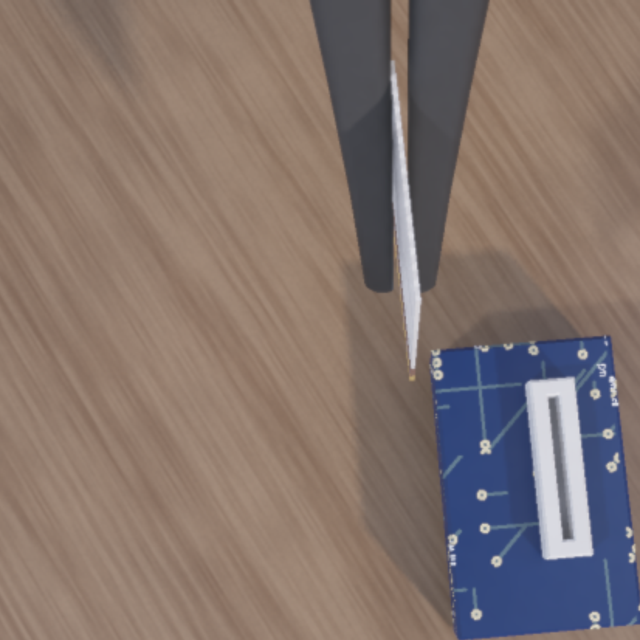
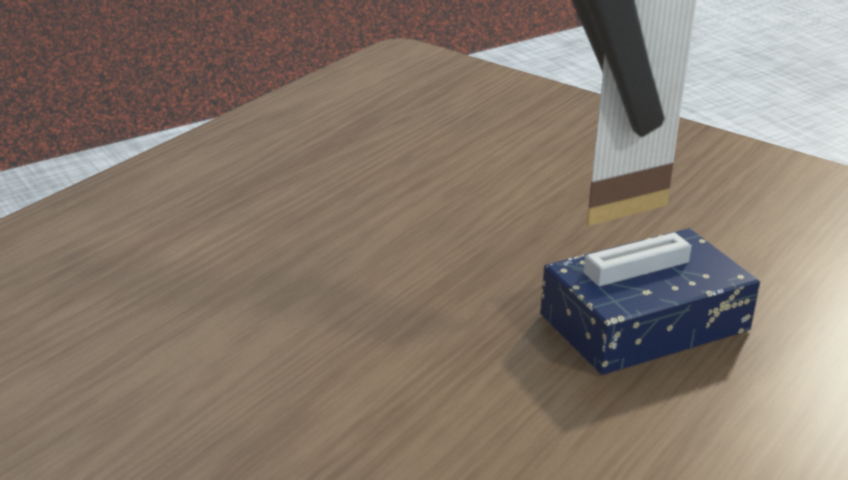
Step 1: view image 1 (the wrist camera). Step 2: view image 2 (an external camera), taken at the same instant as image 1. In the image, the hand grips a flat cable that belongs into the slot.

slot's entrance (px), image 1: [561, 466]
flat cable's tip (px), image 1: [403, 301]
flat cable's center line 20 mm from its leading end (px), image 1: [403, 262]
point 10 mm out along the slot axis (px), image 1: [571, 463]
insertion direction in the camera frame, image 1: [-0.01, 0.13, 0.99]
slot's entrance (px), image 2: [638, 249]
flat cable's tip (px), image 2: [627, 214]
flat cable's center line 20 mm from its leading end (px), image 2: [638, 126]
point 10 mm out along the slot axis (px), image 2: [643, 212]
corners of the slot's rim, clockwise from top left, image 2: [600, 257], [672, 238], [676, 241], [604, 260]
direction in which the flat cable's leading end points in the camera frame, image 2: [-0.02, 0.85, 0.52]
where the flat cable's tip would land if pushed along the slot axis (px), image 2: [614, 316]
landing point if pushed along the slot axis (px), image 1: [403, 336]
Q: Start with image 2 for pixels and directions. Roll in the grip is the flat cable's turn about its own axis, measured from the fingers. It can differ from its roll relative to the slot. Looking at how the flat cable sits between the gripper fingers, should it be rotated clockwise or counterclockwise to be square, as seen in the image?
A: Clockwise
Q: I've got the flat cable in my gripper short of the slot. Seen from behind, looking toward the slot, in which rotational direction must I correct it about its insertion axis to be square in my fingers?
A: Clockwise
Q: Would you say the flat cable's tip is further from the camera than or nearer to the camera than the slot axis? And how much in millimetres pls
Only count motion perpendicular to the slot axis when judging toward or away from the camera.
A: 29.5 mm nearer
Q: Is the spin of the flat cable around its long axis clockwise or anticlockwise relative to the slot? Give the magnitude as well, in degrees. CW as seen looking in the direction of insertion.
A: 1 degree anticlockwise
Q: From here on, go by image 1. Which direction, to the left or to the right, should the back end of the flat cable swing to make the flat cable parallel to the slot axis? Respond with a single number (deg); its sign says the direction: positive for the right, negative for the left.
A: 0
